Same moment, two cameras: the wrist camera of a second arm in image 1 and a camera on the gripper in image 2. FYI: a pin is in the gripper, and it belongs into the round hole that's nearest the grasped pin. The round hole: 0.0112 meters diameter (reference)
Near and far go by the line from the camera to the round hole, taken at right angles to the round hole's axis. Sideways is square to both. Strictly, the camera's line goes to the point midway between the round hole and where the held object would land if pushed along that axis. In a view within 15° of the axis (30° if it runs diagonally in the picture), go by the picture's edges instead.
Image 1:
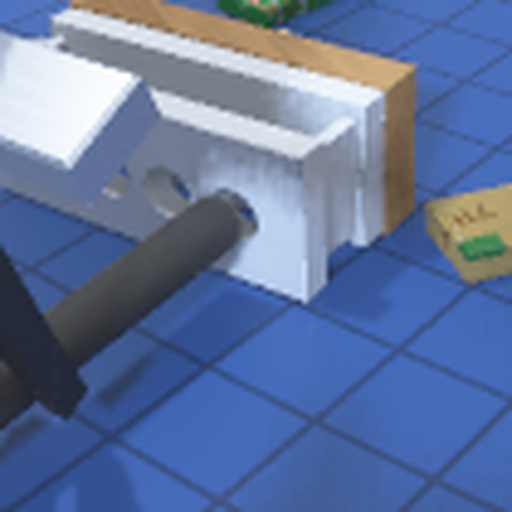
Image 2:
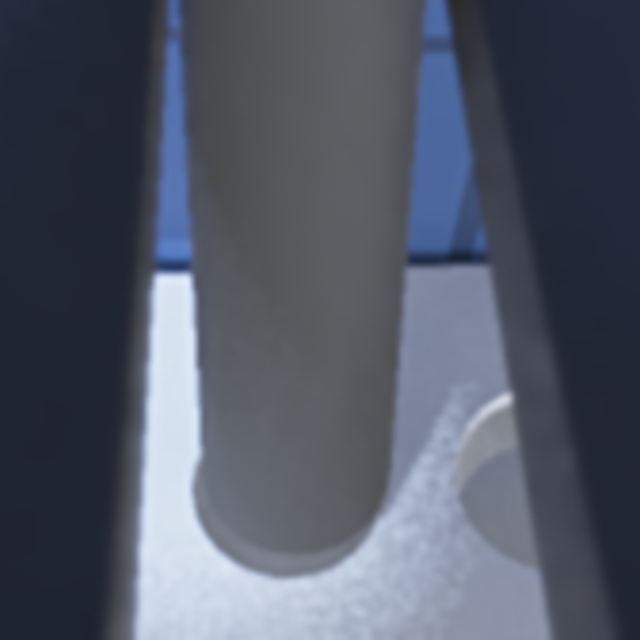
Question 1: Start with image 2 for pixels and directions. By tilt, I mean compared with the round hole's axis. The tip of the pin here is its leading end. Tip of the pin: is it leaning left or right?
Left.
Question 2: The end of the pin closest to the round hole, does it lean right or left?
It leans left.
